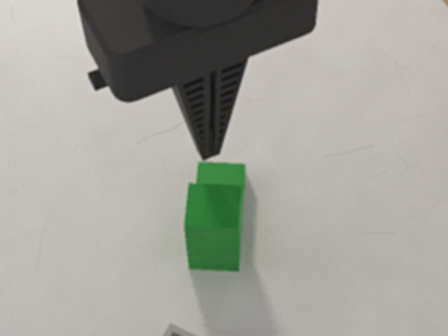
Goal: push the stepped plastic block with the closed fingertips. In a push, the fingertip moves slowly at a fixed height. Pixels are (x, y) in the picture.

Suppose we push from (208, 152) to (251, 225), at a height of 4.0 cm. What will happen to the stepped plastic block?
It slides, and turns clockwise by about 35° (seen from above).
